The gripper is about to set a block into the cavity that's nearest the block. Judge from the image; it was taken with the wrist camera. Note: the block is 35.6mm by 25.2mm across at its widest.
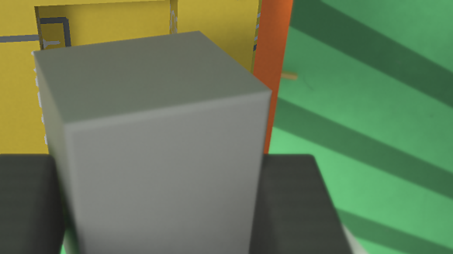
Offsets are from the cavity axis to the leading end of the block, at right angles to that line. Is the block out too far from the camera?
No
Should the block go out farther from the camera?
Yes
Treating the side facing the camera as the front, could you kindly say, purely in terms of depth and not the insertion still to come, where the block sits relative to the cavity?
In front of it
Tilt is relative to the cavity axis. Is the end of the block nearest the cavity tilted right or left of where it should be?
left
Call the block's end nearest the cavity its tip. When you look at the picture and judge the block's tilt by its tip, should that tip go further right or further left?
The tip should go further right.
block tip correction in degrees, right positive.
11
